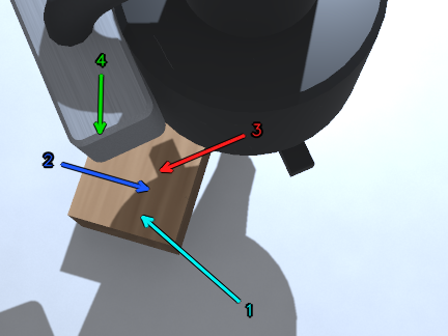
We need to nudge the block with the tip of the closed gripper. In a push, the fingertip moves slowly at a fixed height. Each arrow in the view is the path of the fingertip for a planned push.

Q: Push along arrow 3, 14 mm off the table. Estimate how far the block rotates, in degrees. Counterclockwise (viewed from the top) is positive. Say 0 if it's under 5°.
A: 11
